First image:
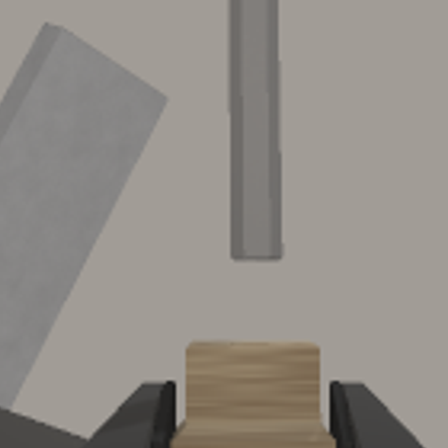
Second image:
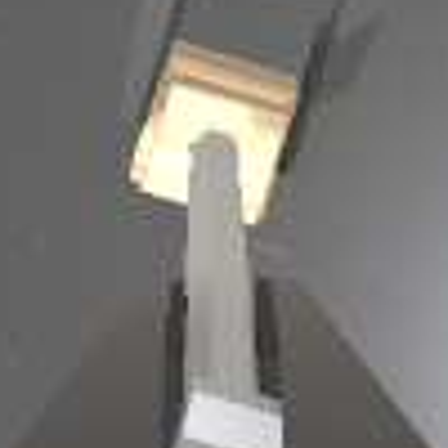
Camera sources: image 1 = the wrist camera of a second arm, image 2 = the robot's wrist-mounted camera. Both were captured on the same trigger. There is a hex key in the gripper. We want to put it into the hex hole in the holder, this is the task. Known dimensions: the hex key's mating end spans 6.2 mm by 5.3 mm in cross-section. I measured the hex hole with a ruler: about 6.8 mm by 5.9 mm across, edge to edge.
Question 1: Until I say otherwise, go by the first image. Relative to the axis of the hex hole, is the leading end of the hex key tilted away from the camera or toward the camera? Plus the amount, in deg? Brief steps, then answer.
If it were straight, the hex key would be seen about 92° from end-on
It's seen about 91° from end-on
Its rear end leans 92 - 91 = 1° toward the camera, so its leading end points away from the camera
=> away, 1 degree
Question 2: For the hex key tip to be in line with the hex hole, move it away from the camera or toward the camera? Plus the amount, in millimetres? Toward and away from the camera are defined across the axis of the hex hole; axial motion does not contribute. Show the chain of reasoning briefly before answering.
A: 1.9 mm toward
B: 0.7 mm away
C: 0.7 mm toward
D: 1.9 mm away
The first image: leading end at (256, 260), hex hole at (251, 342)
The second image: leading end at (214, 156), hex hole at (214, 154)
Let g be the gap along the axis, d the offset away from the first image's camera, and s the offset to the right in the first image
s ≈ 0.7 mm
In the first image it looks 9.4 mm out along the axis: 1.0 g + 0.03 d = 9.4
In the second image it looks 0.2 mm out along the axis: 0.23 g + 0.92 d - 0.31 s = 0.2
Solving: g = 9.5 mm, d = -1.9 mm
=> D
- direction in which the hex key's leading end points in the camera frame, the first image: [0.01, 0.97, -0.23]
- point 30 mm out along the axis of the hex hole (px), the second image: (215, 220)
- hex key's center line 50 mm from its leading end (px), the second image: (218, 286)
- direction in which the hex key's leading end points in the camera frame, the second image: [-0.01, -0.01, 1.00]
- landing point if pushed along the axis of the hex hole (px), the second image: (214, 138)
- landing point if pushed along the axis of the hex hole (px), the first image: (257, 343)
